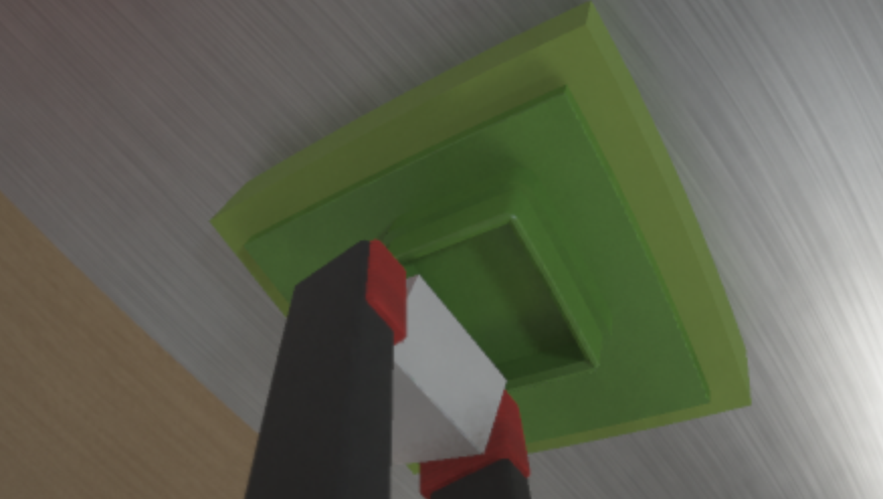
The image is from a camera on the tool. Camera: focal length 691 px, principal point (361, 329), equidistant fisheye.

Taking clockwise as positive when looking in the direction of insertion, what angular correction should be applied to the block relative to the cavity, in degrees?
2.6°
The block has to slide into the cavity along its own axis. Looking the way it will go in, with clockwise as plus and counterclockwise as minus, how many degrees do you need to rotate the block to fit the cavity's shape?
+2.6°
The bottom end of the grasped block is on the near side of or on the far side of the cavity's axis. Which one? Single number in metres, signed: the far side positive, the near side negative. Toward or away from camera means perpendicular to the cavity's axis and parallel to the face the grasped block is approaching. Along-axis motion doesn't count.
0.0050
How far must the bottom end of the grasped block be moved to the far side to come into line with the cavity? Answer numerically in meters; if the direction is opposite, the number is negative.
-0.0050
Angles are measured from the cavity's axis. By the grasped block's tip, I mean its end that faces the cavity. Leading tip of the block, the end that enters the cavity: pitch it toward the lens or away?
Away
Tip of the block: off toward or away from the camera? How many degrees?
Toward, 7.7°
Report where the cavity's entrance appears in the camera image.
(489, 318)
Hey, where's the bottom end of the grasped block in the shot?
(421, 341)
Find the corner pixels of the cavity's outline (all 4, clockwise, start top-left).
(389, 271), (507, 227), (585, 364), (474, 392)
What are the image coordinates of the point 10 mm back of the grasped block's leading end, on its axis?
(406, 376)
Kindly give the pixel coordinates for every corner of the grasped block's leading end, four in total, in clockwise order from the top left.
(335, 303), (419, 273), (506, 379), (423, 397)
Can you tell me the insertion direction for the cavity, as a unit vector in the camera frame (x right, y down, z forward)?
[0.34, -0.63, 0.70]
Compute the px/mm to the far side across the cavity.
3.4
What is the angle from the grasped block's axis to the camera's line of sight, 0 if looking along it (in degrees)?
52.0°
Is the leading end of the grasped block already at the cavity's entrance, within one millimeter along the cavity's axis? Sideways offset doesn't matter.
no
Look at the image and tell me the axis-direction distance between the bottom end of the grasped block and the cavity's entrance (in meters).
0.0094 m
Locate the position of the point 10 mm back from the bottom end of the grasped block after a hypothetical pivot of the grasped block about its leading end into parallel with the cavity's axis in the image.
(408, 372)
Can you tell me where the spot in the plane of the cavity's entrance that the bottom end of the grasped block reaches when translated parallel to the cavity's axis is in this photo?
(432, 315)
